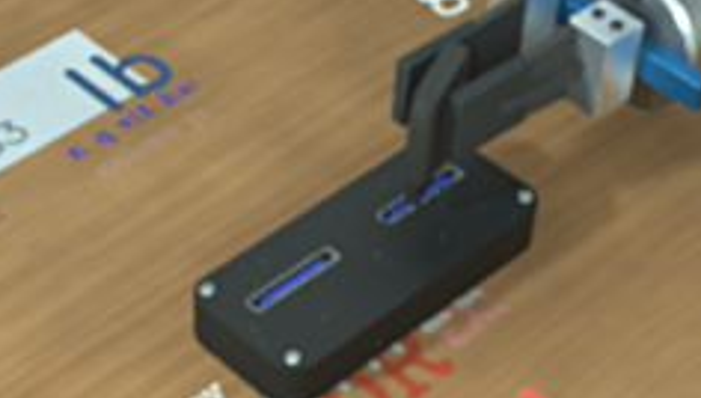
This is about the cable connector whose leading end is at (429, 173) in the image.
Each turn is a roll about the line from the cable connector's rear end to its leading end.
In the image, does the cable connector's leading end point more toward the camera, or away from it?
away
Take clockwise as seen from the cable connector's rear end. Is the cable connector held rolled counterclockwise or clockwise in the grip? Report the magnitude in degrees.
counterclockwise, 24.7°
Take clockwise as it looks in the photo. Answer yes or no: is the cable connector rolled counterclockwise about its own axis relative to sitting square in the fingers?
yes
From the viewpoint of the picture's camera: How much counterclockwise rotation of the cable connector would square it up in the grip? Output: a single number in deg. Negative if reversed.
-24.7
